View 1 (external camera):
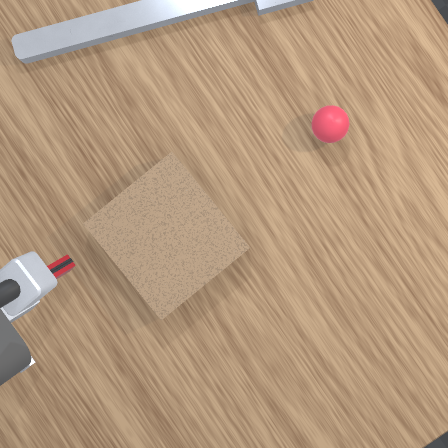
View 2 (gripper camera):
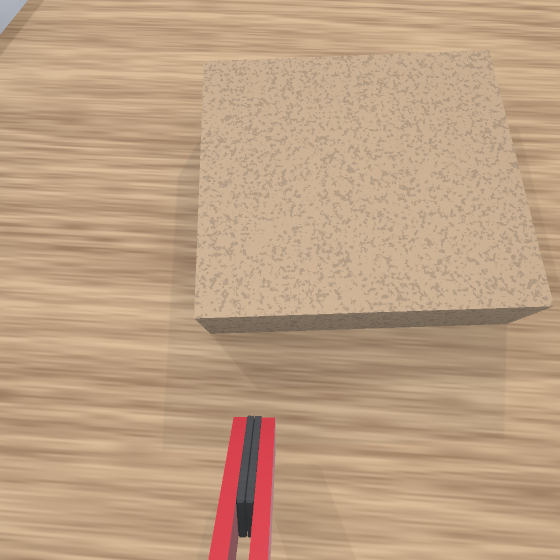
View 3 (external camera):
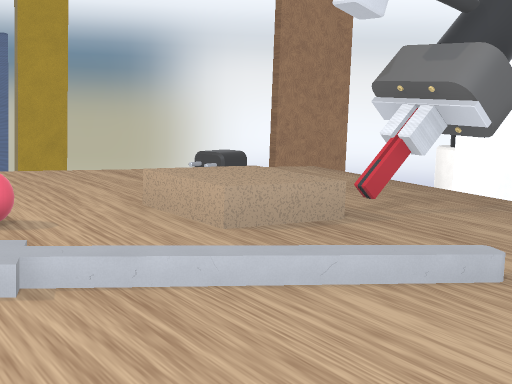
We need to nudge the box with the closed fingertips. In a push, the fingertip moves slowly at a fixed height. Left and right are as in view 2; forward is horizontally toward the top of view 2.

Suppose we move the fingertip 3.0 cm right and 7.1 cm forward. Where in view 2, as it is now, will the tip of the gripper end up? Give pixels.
(339, 225)

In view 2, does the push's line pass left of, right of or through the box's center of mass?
Through it

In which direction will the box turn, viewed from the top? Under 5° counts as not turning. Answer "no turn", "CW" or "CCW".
no turn
